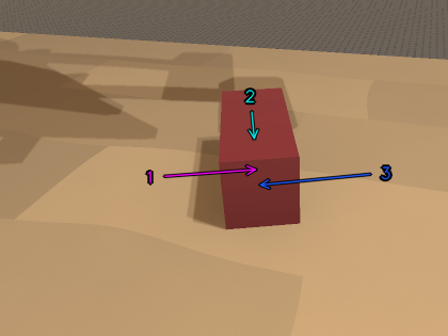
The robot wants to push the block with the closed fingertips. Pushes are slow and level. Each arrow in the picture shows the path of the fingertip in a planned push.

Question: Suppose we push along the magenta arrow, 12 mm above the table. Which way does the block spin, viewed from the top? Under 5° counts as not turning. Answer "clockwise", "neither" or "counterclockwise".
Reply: counterclockwise
